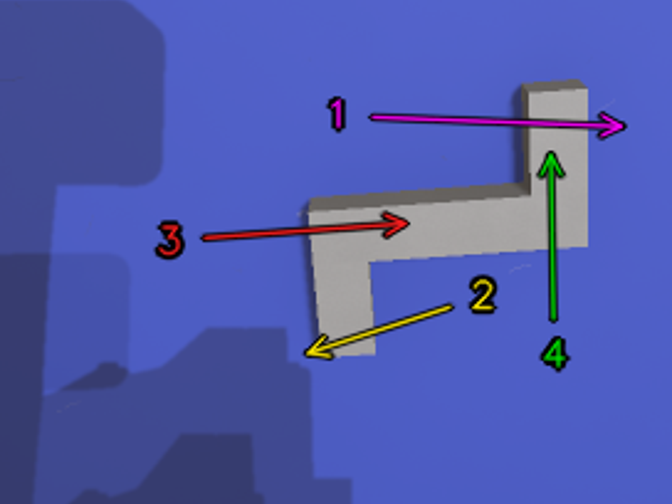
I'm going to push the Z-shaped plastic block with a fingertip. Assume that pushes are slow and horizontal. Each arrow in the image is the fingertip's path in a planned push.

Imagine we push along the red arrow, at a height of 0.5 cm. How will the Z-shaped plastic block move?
It slides along with almost no turn.
